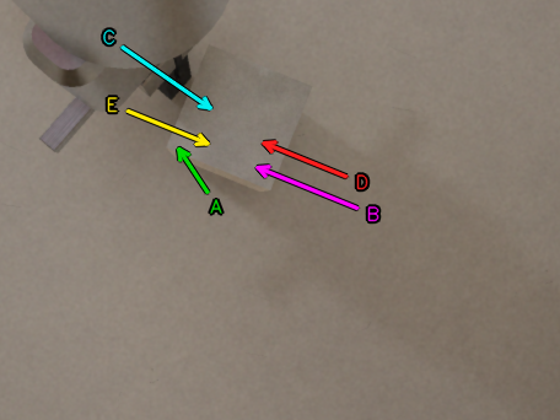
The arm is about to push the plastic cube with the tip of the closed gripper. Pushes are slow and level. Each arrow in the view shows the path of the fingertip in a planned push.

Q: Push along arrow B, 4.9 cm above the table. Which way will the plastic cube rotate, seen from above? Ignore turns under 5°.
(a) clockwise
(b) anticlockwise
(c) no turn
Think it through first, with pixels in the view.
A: The push goes from (357, 208) to (258, 167).
In the view, it goes mostly left.
The center of mass is at (236, 125). Projected to the push's height, it's at (238, 118).
The push's line passes below the center of mass.
Pushing left, below the center of mass, turns it clockwise.
Answer: a
